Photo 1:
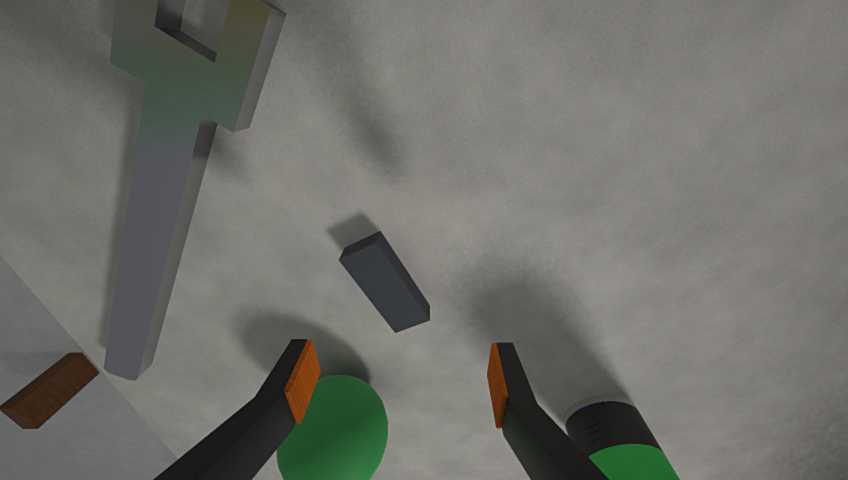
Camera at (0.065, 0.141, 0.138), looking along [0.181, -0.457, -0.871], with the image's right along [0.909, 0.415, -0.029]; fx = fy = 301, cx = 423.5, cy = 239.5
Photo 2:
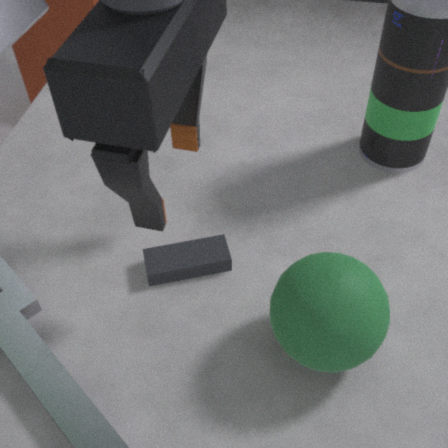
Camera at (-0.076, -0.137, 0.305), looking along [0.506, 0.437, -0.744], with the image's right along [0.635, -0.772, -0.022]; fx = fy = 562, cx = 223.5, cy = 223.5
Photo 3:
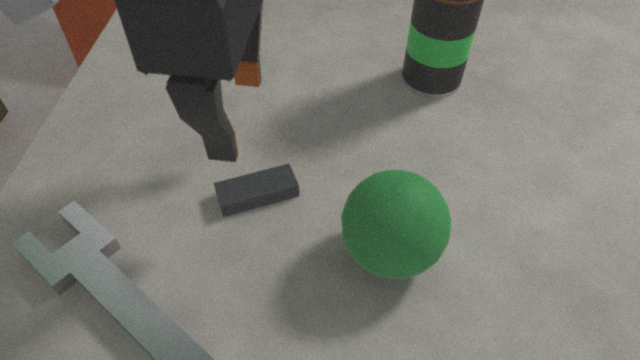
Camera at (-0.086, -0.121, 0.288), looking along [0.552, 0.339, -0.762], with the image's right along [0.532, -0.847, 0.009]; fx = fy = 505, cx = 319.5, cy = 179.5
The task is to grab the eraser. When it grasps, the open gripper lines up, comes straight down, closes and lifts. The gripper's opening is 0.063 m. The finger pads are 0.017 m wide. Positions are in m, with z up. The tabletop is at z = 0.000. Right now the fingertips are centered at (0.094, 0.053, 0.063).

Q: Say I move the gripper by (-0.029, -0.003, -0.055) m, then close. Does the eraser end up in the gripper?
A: Yes.
